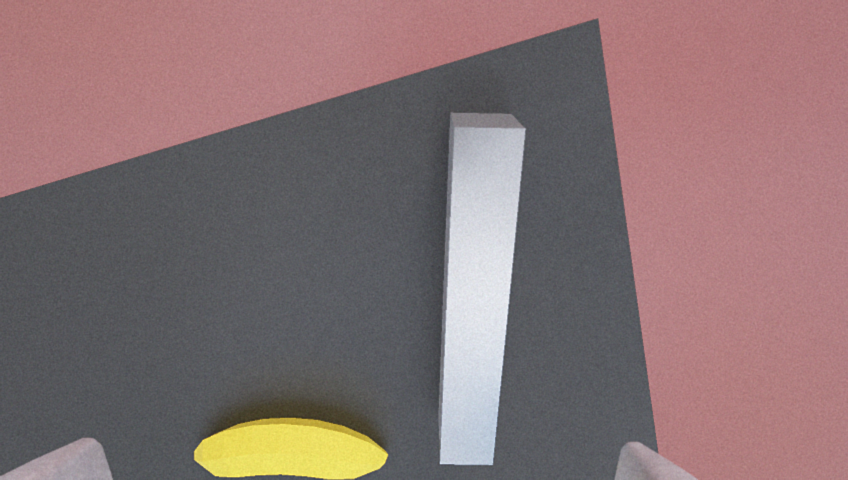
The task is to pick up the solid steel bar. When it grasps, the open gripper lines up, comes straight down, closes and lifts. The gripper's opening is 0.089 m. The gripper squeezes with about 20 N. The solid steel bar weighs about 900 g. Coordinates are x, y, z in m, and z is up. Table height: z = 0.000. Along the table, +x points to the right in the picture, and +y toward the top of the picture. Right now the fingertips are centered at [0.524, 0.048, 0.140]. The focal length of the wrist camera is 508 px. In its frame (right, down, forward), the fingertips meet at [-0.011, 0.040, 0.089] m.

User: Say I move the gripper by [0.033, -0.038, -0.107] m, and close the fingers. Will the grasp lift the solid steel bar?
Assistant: No

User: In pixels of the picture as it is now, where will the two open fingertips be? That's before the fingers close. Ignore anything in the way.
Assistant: [367, 322] and [591, 324]
